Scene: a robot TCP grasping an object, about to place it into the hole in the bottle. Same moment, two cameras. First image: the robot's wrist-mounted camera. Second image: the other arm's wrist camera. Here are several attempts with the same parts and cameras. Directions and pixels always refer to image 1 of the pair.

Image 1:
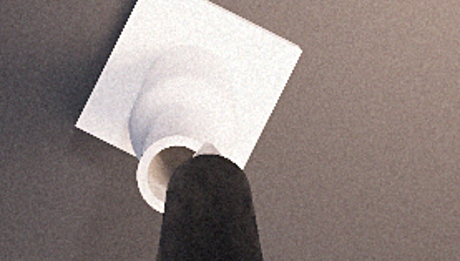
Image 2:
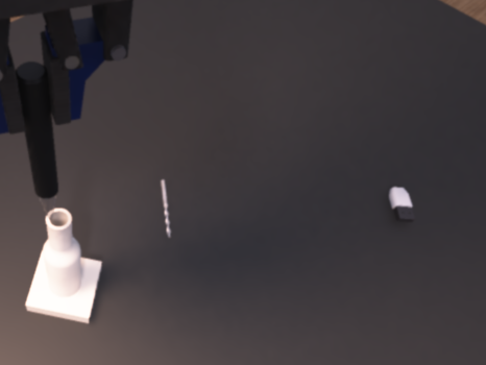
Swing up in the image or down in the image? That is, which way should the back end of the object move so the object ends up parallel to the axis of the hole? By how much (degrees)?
0 degrees
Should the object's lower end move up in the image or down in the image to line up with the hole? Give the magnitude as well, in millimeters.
8.2 mm down

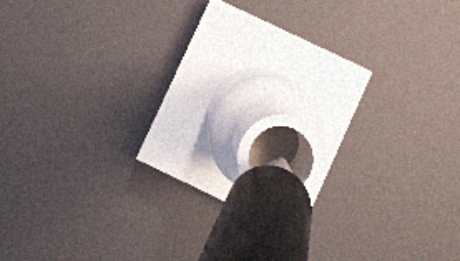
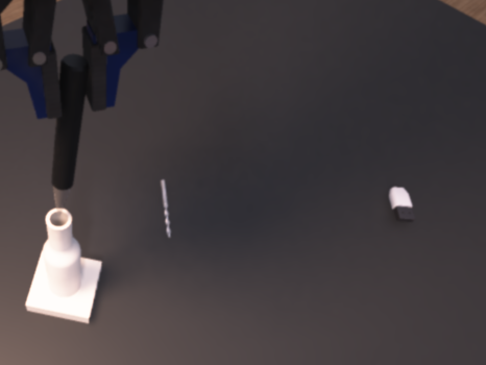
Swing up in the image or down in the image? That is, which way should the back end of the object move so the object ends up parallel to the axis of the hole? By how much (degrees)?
5 degrees up
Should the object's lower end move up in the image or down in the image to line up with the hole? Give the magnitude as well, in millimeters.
0.2 mm up

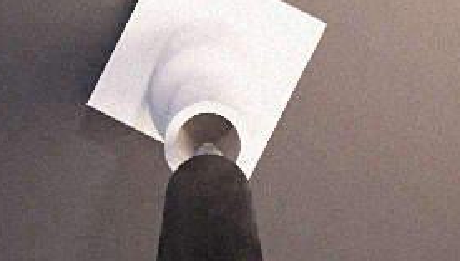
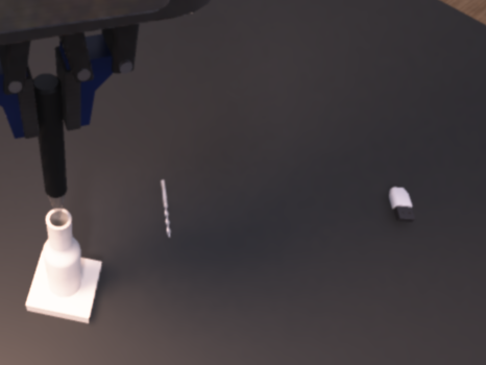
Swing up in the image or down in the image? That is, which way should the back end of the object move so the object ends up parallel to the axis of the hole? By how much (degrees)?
0 degrees
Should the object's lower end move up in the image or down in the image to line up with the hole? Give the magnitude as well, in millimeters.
0.0 mm

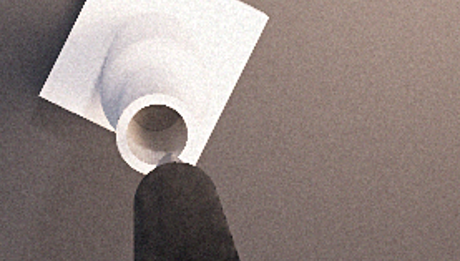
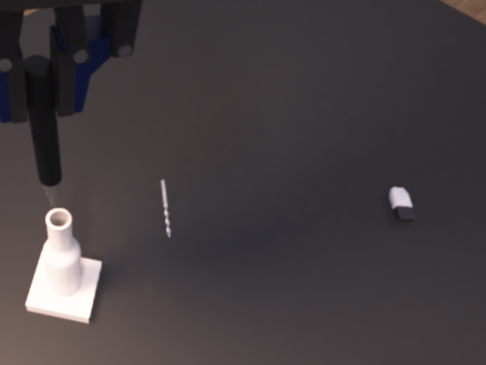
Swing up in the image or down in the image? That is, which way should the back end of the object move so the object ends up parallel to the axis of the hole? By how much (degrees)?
2 degrees down
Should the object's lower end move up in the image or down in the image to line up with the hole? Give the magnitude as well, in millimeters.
0.8 mm up

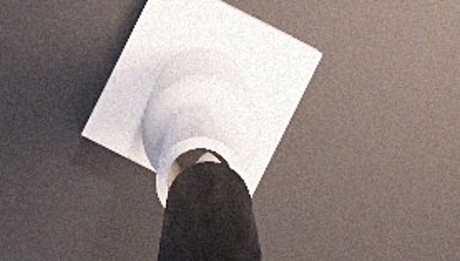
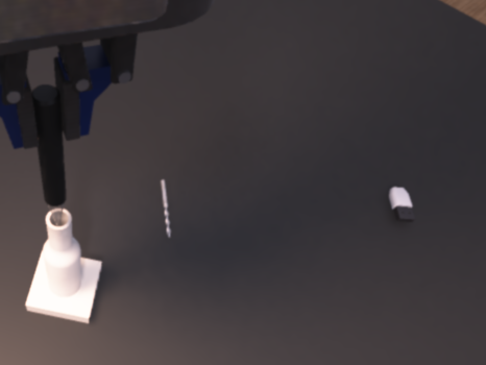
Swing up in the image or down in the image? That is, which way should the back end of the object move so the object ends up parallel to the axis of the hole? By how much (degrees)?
0 degrees
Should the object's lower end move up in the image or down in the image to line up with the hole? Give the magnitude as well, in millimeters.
3.5 mm down

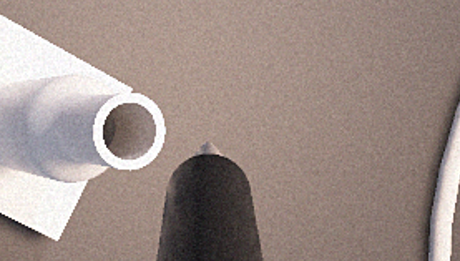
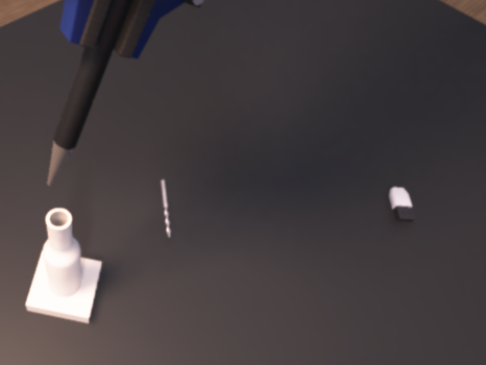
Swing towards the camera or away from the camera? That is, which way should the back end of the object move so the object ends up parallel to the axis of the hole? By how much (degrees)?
23 degrees away
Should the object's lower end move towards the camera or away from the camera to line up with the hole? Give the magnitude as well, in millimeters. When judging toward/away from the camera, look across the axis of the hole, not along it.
3.0 mm towards
